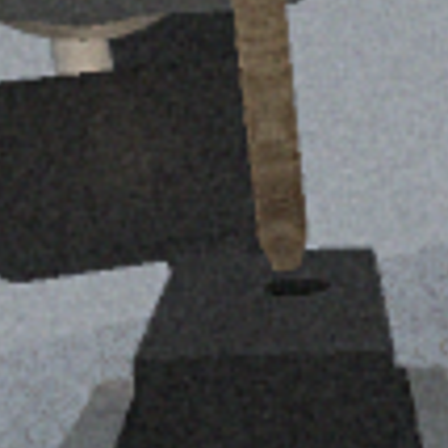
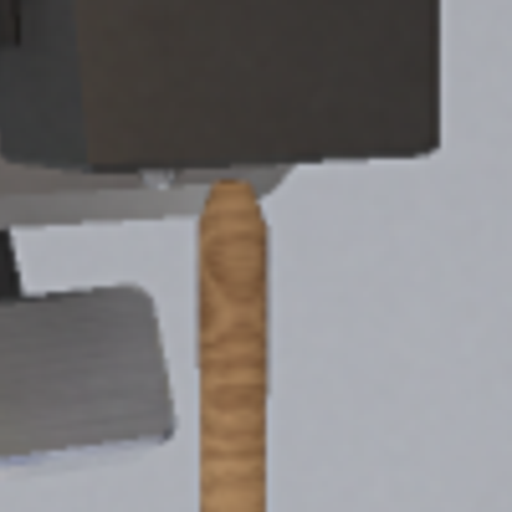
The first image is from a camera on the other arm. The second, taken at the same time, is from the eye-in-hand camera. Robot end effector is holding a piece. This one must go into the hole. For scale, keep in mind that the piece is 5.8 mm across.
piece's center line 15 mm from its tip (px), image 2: (233, 370)
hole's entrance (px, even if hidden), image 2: (233, 158)
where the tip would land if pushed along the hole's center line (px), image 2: (230, 160)

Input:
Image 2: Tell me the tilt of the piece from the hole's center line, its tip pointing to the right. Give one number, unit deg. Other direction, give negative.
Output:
3

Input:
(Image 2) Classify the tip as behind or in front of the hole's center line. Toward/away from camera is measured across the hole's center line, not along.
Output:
in front

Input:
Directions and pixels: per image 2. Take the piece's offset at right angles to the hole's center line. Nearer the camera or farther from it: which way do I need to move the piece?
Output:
Farther from it.
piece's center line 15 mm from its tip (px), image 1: (273, 138)
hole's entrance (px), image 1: (296, 287)
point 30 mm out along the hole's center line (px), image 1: (283, 15)
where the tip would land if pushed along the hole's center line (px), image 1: (287, 280)
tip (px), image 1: (286, 267)
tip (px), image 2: (232, 181)
